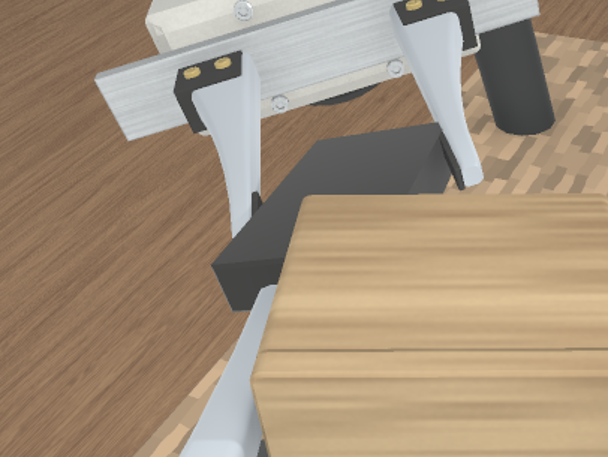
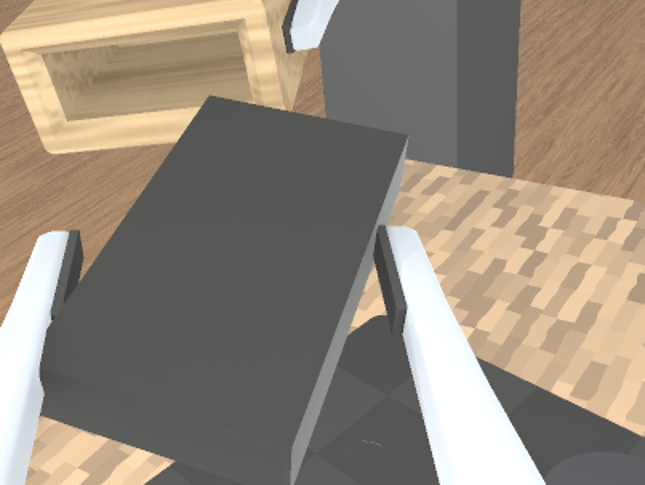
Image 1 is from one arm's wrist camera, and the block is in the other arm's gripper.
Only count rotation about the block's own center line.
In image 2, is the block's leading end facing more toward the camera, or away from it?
Away
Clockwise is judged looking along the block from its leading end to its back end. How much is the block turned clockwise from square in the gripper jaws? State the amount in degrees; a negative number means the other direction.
1.4
